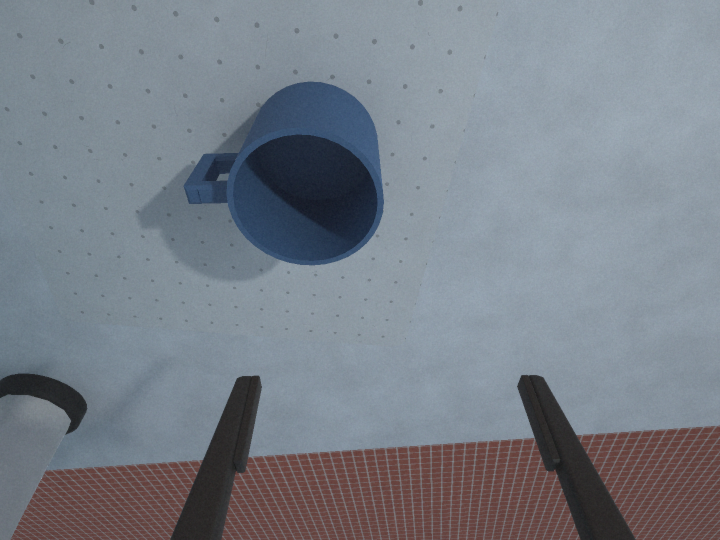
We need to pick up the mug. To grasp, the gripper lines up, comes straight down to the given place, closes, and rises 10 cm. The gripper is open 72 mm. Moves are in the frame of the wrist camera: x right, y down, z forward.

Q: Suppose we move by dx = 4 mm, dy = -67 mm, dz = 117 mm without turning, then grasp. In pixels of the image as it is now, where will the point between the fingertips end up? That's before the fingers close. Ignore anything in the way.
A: (382, 202)

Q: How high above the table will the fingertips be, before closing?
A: 81 mm

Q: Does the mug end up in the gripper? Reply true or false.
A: false
